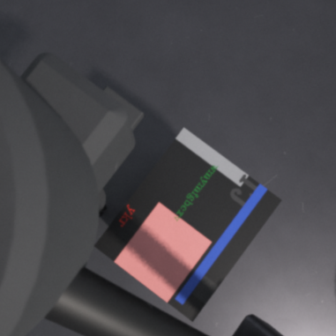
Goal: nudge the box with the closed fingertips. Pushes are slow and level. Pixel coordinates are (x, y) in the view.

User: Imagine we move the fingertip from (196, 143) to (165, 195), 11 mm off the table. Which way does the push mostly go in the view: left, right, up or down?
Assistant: down

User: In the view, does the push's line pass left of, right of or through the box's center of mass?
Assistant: Left of it

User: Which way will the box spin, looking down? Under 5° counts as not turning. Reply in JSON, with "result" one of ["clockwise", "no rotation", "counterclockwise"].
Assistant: {"result": "counterclockwise"}
